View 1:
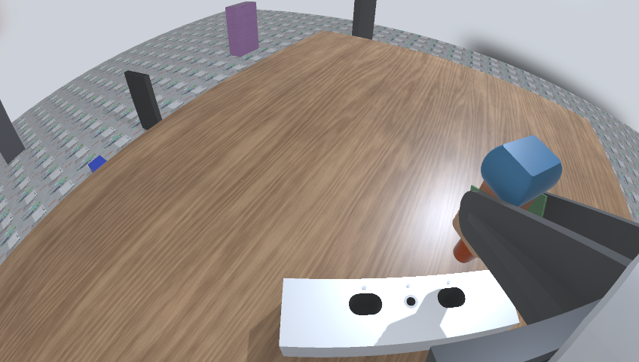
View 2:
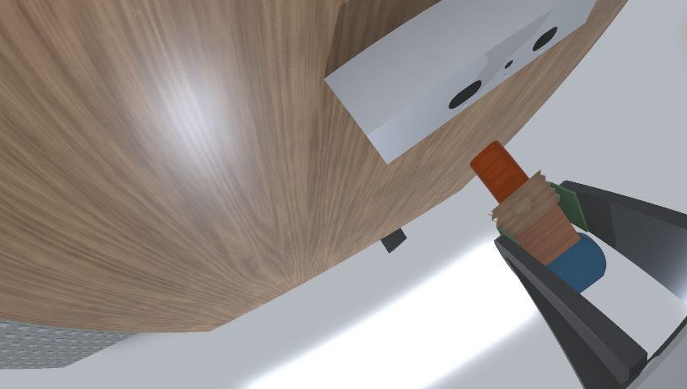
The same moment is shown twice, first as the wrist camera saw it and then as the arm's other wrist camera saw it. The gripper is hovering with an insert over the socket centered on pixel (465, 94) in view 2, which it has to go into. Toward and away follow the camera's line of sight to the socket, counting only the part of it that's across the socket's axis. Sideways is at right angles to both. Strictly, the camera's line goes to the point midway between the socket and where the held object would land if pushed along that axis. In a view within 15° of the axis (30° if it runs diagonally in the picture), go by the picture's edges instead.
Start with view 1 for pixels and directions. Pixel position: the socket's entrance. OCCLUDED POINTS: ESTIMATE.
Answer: (451, 297)
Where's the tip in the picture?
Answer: (465, 252)
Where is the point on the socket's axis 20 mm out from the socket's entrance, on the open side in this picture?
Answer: (469, 278)
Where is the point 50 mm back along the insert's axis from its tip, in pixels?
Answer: (518, 178)
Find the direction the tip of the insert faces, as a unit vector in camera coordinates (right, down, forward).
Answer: [0.00, 0.67, 0.74]
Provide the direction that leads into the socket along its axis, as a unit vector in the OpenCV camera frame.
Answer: [-0.03, 0.71, 0.70]
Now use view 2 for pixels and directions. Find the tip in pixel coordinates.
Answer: (483, 152)
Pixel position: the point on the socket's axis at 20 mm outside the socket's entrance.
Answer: (503, 139)
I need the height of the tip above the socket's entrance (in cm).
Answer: 1.72 cm
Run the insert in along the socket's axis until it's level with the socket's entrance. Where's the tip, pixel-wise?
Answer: (455, 117)
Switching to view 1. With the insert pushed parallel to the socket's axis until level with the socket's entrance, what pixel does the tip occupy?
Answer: (452, 269)
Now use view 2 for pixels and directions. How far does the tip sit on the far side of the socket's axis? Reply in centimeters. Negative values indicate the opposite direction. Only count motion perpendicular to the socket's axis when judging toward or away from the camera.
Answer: +1.31
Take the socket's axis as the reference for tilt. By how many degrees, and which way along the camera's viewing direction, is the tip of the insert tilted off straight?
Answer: 2° away from the camera
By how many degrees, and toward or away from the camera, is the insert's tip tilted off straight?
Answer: 2 degrees, away from the camera.
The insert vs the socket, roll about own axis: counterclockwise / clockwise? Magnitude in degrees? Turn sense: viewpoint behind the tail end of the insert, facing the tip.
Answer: counterclockwise, 20°
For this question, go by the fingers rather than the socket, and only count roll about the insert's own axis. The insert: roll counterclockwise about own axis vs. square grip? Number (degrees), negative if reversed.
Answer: +20
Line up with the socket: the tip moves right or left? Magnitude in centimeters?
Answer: right, 0.85 cm
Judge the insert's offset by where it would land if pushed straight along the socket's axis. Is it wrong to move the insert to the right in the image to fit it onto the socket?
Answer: No
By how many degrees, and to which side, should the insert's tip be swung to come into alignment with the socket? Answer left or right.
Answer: 2 degrees, right
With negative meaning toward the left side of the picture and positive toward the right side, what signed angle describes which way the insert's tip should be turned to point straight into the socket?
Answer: +2°
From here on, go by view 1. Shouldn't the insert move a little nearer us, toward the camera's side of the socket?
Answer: Yes
